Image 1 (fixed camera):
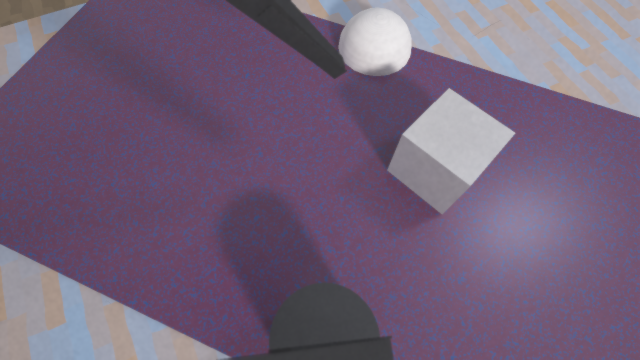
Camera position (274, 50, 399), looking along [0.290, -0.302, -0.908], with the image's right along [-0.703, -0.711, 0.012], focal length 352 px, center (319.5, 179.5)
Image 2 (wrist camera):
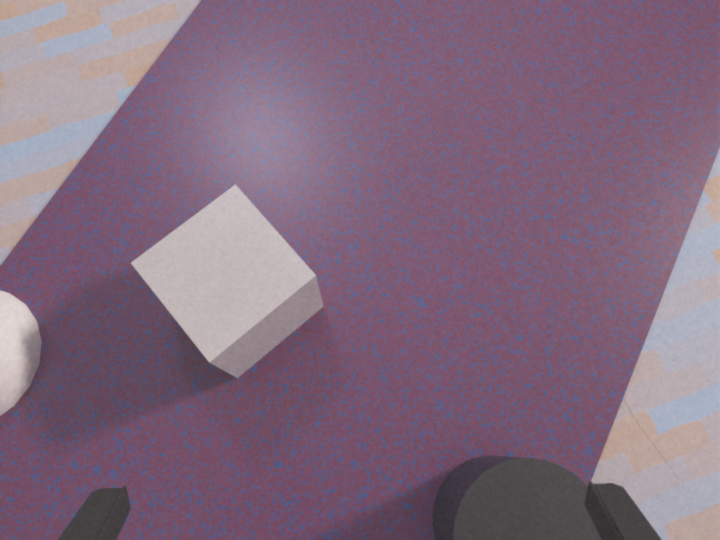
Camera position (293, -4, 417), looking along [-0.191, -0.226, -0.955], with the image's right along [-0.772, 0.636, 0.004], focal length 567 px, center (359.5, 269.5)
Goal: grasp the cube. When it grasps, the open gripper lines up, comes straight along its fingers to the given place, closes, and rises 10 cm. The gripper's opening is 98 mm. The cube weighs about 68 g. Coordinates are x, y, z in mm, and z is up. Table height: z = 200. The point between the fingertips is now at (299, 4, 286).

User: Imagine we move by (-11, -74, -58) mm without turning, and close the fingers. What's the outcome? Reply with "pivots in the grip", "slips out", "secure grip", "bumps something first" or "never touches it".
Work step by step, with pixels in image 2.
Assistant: Open fingertips: (104, 284) and (388, 282)
Their height above the table: 28 mm
Way in: clear.
The fingers overlap it by 22 mm from their tips.
Width at the pads: 56 mm
Once gripped, the pads press on it about 15° from head-on.
Weight: about 68 g
Center of mass: (236, 286)
The pads can hold that.
Answer: secure grip

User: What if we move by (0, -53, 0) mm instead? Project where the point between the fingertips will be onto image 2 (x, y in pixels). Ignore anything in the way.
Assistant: (214, 307)

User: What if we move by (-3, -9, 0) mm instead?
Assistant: (344, 453)

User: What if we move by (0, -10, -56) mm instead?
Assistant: (337, 453)

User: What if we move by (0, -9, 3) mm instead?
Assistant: (332, 462)
